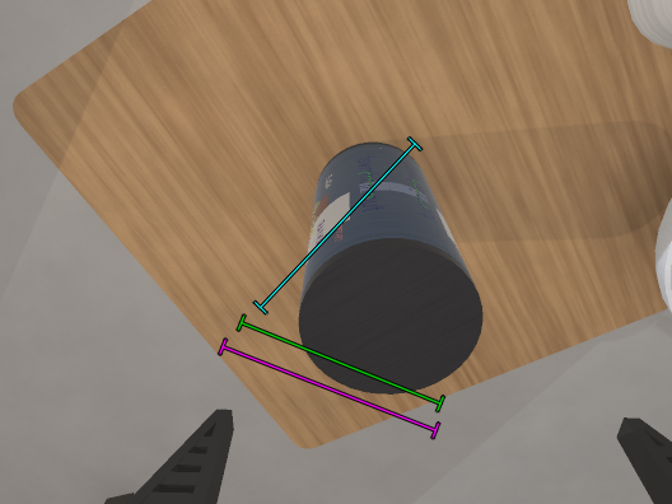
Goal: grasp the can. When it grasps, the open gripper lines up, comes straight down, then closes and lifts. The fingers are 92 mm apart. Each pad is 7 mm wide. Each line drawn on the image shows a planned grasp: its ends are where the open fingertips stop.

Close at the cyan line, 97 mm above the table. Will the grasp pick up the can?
No.
